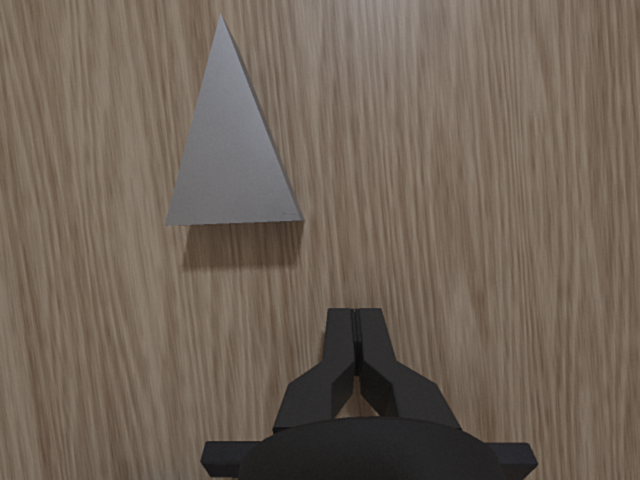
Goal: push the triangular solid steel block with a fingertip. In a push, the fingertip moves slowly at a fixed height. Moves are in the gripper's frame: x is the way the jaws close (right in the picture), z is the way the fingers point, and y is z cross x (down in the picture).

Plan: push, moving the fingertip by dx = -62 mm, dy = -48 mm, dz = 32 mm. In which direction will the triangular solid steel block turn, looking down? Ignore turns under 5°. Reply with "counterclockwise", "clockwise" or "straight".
clockwise
